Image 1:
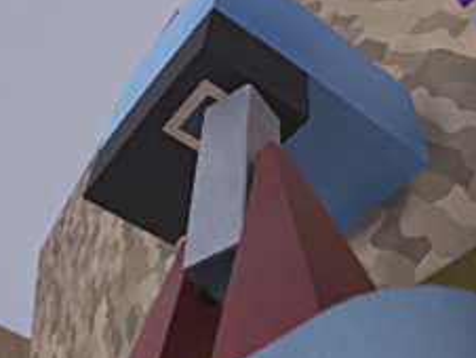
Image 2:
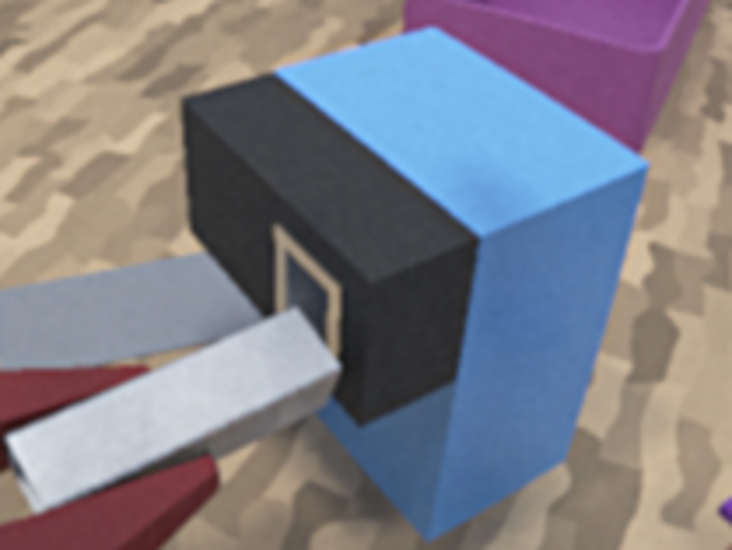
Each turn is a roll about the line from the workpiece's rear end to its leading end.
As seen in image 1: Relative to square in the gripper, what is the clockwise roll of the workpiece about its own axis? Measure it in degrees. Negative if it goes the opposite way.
17

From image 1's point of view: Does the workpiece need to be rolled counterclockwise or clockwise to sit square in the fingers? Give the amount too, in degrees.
17 degrees counterclockwise

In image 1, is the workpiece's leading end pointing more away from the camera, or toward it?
Away
